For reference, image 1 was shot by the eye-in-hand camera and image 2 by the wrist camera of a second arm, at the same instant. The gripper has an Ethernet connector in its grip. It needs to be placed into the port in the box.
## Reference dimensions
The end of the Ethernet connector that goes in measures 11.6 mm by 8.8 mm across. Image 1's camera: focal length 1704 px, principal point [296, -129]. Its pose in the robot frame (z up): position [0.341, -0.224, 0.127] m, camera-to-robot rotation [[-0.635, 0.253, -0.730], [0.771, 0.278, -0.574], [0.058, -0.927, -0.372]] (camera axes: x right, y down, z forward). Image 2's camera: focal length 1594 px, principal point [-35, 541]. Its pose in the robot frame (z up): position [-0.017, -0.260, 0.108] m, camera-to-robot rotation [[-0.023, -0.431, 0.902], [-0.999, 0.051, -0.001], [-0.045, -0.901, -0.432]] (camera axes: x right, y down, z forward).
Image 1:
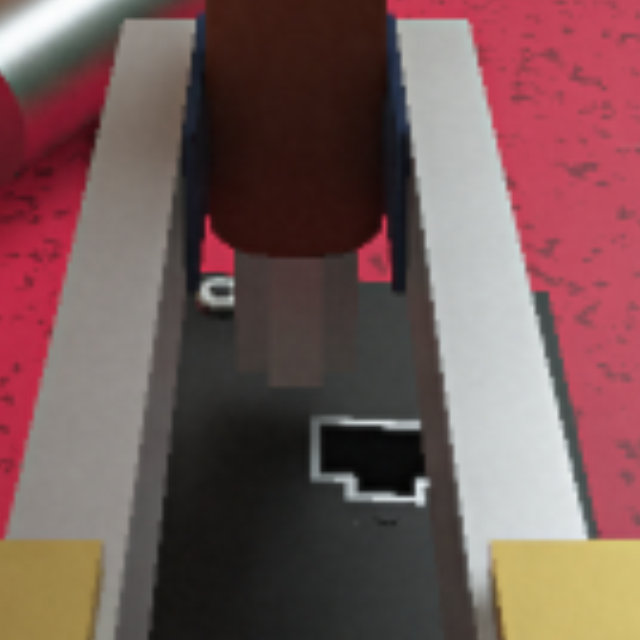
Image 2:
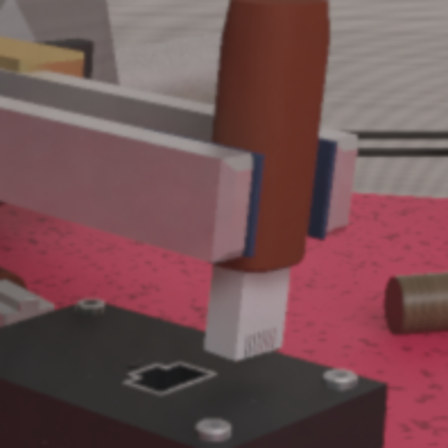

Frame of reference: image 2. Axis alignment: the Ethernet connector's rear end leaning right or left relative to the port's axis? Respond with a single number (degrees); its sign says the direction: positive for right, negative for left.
4.0

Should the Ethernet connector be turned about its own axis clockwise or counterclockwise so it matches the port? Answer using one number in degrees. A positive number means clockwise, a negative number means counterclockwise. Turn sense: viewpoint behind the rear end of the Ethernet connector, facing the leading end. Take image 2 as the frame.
0.7
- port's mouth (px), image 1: [383, 452]
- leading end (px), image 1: [296, 354]
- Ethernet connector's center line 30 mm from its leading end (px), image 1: [296, 78]
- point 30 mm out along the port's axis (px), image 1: [409, 180]
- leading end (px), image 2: [242, 349]
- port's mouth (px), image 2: [170, 378]
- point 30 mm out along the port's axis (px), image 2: [172, 197]
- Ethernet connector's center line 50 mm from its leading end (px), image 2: [276, 30]
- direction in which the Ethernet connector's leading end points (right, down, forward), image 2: [-0.03, 0.90, 0.43]
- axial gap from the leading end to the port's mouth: 0.0046 m
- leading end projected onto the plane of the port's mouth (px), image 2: [242, 376]
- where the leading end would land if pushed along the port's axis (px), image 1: [293, 392]

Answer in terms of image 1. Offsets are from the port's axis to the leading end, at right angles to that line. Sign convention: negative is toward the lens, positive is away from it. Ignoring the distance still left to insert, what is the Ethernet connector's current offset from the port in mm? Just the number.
7.4
